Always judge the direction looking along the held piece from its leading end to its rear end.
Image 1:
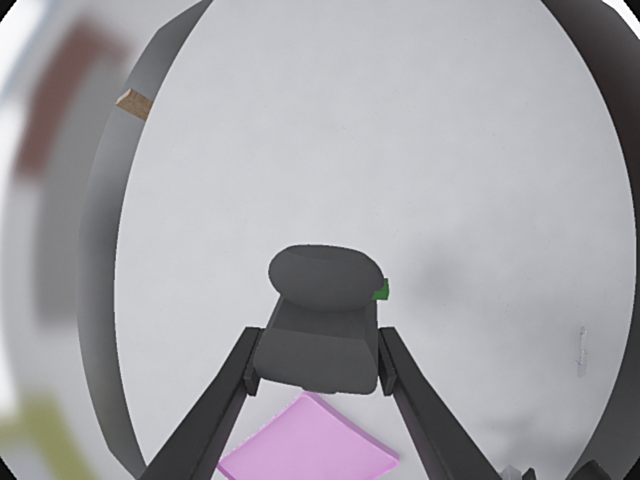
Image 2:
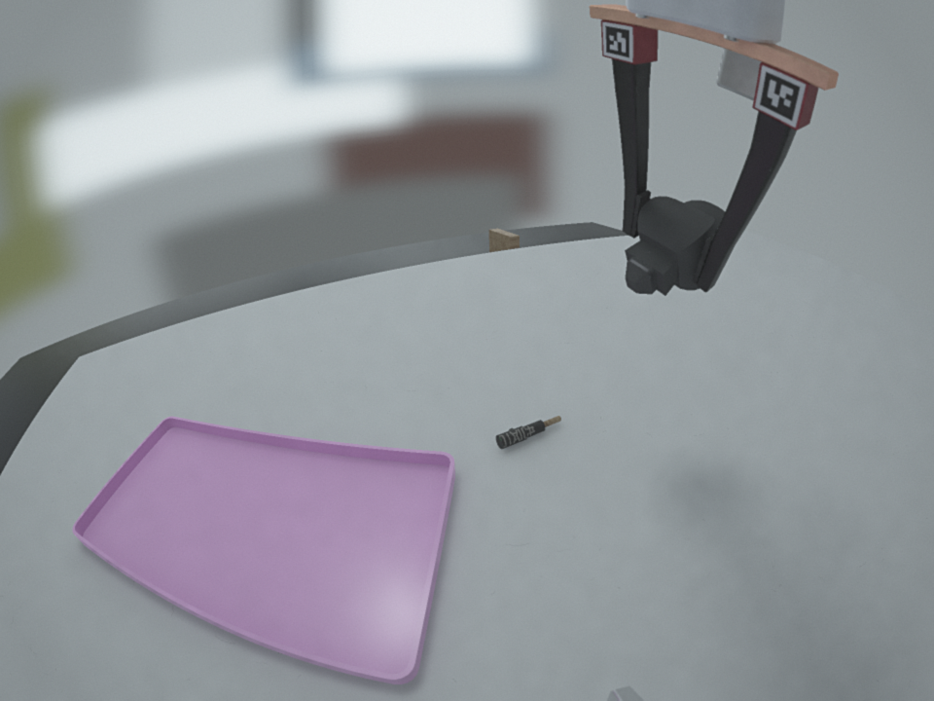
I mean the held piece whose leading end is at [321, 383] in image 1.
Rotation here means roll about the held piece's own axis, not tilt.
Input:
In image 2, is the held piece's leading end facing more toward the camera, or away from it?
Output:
toward
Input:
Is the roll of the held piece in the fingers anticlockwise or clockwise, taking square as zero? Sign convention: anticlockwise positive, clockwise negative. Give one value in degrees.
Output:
9
